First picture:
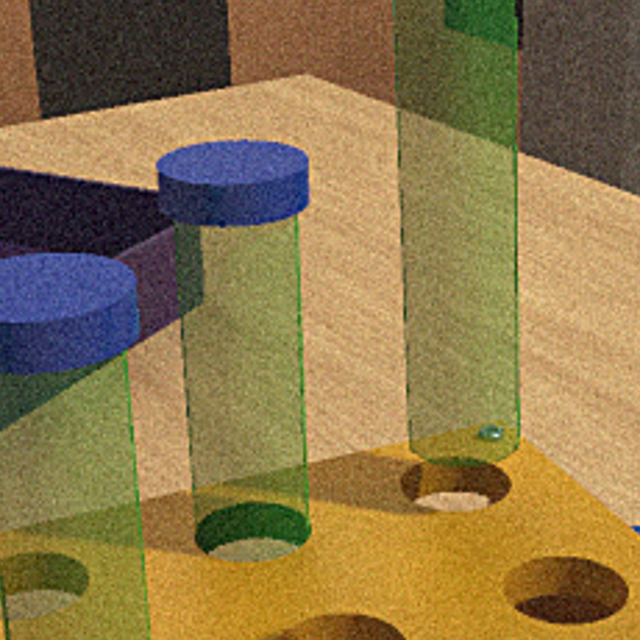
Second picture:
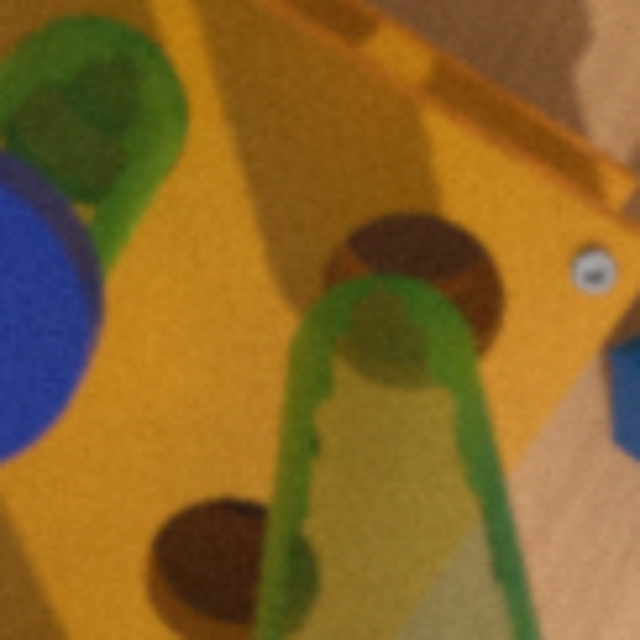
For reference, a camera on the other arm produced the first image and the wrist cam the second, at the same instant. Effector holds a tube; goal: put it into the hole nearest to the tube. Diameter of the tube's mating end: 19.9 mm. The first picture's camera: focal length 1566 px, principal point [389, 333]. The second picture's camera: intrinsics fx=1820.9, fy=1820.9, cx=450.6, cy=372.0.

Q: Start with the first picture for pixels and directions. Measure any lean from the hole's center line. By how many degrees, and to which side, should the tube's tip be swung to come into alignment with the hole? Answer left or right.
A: 2 degrees, left

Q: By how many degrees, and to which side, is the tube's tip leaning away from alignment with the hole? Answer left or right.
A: 2 degrees, right

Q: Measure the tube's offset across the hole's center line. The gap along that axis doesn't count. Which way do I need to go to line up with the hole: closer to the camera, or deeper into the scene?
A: Deeper into the scene.

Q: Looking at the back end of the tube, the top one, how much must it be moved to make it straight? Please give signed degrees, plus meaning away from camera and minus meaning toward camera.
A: -4°

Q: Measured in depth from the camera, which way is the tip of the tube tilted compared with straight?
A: Toward the camera

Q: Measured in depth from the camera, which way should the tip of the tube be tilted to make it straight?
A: Away from the camera

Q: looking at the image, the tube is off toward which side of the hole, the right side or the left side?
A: the right side

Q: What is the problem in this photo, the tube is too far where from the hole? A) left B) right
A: B
